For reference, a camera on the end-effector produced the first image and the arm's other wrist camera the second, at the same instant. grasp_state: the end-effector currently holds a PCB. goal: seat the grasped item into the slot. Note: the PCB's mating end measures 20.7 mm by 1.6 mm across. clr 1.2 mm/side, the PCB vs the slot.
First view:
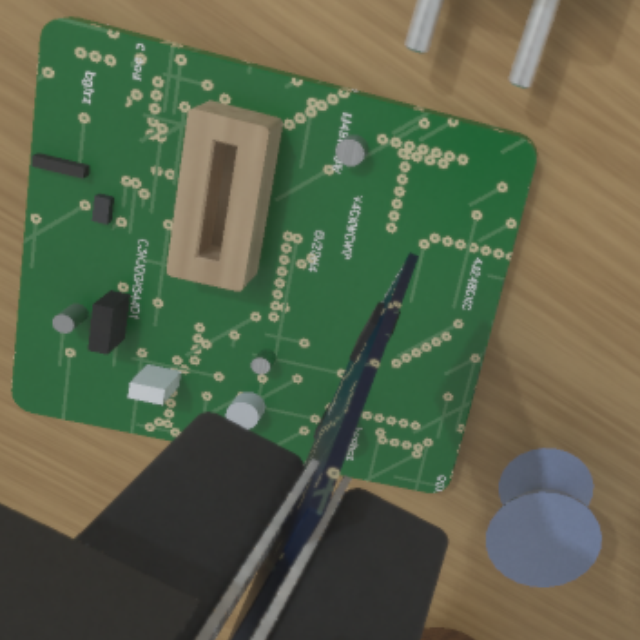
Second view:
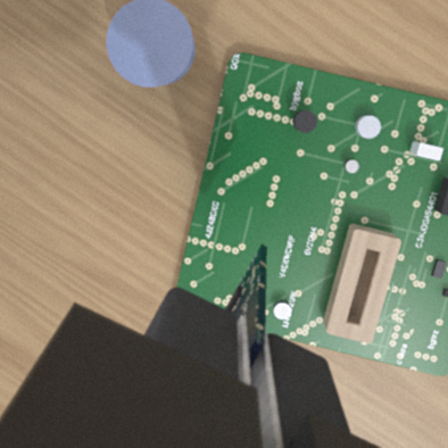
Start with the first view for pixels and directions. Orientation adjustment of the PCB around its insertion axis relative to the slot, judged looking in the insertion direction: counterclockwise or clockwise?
counterclockwise

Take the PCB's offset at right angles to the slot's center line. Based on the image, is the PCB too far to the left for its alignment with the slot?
No

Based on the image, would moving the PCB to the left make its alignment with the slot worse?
No

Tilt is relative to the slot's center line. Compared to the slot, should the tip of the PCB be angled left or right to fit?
Right.

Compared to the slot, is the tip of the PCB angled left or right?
Left.

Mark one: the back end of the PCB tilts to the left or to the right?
right

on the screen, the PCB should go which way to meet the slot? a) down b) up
b
